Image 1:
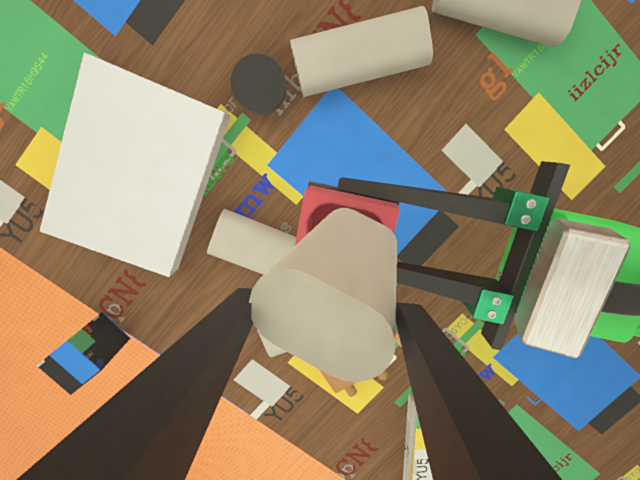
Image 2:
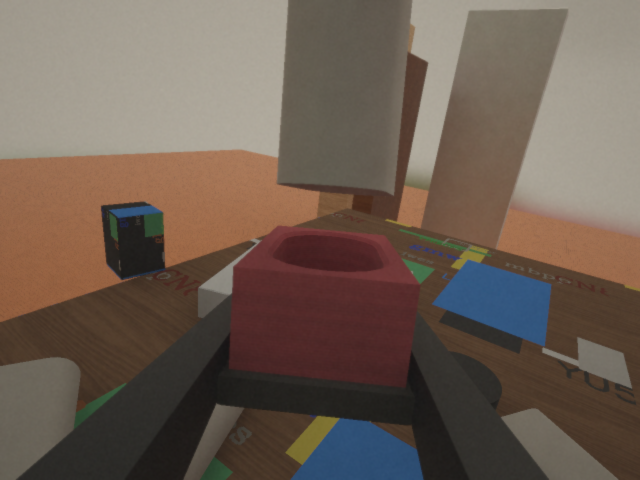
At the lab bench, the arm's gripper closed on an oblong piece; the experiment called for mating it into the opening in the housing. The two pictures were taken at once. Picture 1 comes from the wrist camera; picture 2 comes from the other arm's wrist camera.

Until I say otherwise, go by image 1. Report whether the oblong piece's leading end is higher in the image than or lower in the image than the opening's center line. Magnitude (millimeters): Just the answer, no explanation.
0 mm

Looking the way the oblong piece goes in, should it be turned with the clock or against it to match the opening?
Against it

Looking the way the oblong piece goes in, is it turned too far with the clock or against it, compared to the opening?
With it

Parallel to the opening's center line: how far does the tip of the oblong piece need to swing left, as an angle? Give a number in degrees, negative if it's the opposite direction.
+5.6

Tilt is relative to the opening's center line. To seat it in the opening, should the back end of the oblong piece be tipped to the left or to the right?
right

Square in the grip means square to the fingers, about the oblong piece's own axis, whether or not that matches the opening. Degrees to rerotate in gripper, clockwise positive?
-21.0°

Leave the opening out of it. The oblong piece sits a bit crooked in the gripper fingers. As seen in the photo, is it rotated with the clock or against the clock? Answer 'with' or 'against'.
with

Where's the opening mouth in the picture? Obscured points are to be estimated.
(345, 230)

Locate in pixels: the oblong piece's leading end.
(359, 237)

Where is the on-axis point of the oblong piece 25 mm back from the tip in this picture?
(353, 251)

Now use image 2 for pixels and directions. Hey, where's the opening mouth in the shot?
(329, 246)

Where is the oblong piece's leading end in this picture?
(340, 190)

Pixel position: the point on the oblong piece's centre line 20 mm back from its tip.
(348, 92)

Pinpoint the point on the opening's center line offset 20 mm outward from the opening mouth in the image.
(337, 160)

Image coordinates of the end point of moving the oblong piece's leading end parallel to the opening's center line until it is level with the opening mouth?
(334, 254)

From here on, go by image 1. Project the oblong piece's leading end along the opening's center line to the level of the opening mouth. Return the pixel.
(359, 230)

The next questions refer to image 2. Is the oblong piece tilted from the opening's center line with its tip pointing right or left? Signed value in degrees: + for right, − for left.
+0.9

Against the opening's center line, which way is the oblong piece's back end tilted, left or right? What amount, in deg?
0.9 degrees left
